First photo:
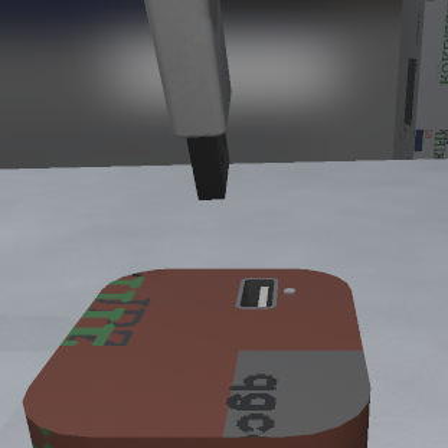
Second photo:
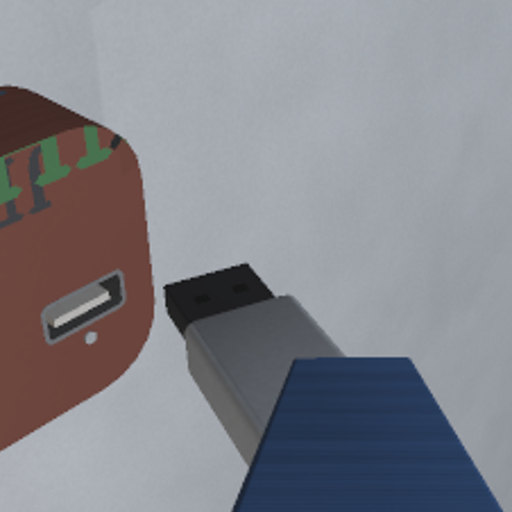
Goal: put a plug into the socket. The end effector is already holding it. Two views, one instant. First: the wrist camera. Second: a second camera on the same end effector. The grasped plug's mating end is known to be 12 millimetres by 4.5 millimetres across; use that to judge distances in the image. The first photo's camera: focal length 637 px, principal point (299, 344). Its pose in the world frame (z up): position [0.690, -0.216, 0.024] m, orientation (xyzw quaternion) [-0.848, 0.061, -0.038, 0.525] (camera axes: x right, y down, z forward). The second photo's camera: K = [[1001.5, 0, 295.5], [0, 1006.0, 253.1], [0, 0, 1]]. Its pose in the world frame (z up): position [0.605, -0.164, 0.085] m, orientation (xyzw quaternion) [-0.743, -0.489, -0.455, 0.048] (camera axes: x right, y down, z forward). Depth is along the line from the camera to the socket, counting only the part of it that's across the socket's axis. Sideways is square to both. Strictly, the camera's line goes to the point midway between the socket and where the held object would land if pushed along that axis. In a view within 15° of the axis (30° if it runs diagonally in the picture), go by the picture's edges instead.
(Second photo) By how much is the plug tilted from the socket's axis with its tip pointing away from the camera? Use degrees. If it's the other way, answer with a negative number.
16

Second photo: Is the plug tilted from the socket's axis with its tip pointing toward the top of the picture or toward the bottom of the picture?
up

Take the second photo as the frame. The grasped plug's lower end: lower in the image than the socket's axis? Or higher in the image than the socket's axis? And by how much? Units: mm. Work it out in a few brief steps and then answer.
Tip at (206, 287), socket at (84, 306)
Gap along the axis ≈ 17.3 mm
Pushed straight in, it lands at (125, 239)
Its miss has a component of 78.6 px toward the top of the picture
Scale that way ≈ 7.05 px/mm
Offset = 78.6 / 7.05 = 11.1 mm
Answer: 11.1 mm higher

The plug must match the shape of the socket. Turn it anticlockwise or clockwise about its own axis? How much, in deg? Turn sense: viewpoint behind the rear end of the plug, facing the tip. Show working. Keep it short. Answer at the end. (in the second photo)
Across its tip, its midline runs from (164, 298) to (248, 275)
Matched to the socket, that would run from (164, 298) to (248, 275)
So it's rolled about 0°
Answer: 0°
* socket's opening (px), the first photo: (257, 292)
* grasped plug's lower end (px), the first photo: (214, 180)
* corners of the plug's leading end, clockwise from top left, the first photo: (204, 161), (229, 160), (225, 200), (198, 201)
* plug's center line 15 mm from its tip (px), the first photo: (200, 96)
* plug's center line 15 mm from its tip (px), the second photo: (250, 346)
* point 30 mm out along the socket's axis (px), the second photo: (228, 403)
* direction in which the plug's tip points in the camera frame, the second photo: [-0.43, -0.45, 0.78]
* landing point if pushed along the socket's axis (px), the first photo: (220, 275)
